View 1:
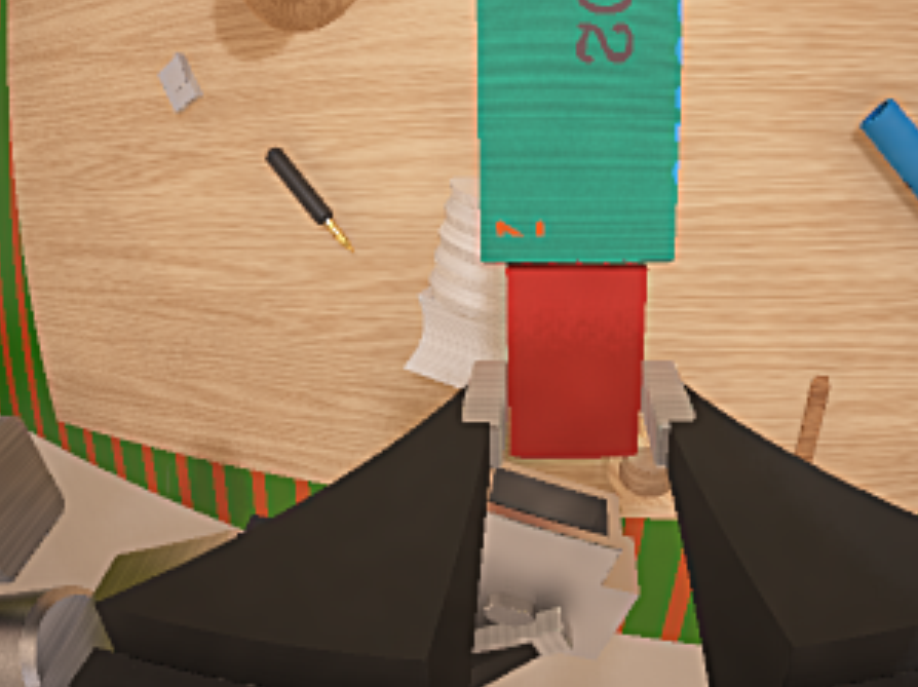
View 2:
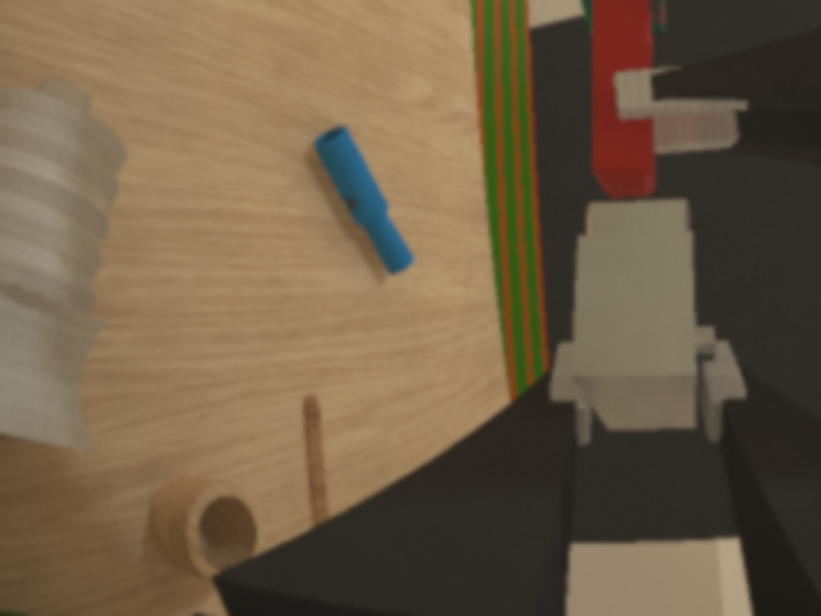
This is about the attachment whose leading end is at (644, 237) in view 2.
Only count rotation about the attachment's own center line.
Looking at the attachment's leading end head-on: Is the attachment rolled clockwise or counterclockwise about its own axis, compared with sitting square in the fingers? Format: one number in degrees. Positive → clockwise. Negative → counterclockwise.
5.7
